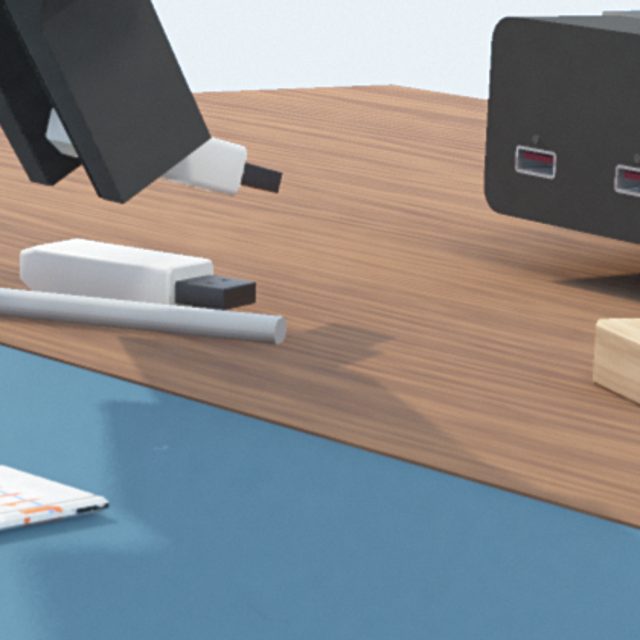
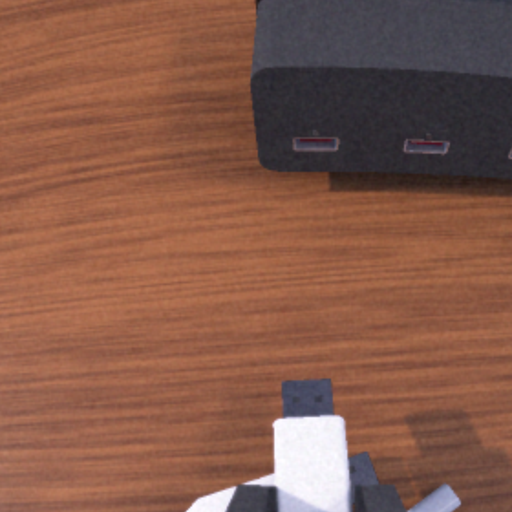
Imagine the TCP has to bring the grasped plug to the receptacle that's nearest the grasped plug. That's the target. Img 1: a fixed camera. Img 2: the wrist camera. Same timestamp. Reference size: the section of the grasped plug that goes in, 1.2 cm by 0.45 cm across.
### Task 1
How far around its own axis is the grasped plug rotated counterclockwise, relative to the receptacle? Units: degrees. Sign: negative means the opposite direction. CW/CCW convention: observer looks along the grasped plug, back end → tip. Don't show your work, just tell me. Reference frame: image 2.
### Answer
0

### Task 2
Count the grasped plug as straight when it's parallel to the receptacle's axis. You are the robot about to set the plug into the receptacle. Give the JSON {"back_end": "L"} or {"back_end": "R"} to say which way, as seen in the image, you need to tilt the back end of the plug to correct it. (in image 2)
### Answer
{"back_end": "L"}

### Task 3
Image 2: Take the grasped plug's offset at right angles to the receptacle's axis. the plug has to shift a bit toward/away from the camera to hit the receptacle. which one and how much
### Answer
toward, 1.0 mm

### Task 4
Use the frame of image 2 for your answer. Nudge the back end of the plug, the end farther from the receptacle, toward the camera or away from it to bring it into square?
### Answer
Away from it
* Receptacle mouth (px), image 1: (535,162)
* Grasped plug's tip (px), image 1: (262,179)
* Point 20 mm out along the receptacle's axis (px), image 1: (468,165)
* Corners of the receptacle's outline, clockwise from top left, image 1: (518,148), (554,155), (553,176), (517,169)
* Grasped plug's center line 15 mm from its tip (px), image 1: (208,164)
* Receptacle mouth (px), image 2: (315,144)
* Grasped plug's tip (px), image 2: (306,384)
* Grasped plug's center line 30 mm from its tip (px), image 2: (313,498)
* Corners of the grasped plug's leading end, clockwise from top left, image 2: (281,380), (331,377), (330,387), (282,390)
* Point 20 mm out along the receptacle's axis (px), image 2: (315,197)
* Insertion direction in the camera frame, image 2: [0.00, -0.95, 0.32]
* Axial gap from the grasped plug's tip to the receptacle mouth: 0.0744 m
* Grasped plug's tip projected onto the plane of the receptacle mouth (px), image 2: (308,146)
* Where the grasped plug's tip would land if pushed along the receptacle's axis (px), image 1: (528,165)

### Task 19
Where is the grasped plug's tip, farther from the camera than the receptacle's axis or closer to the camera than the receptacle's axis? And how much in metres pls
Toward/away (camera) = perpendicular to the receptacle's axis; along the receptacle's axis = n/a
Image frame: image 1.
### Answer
Farther, 0.0025 m

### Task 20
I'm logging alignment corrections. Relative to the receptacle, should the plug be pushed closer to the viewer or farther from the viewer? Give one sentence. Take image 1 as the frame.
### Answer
It should be pushed closer to the viewer.

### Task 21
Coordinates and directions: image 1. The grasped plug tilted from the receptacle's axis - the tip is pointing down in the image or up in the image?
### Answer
Down
